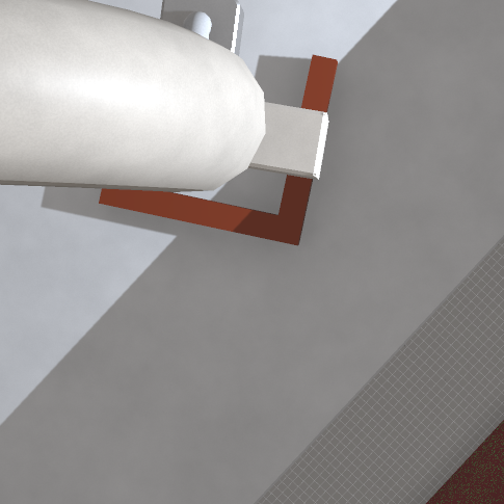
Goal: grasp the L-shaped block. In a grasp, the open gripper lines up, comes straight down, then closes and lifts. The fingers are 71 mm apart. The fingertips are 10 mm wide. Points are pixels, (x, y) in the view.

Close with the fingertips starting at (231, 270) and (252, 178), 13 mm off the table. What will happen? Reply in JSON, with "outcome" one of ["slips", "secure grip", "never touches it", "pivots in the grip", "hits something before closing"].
{"outcome": "secure grip"}
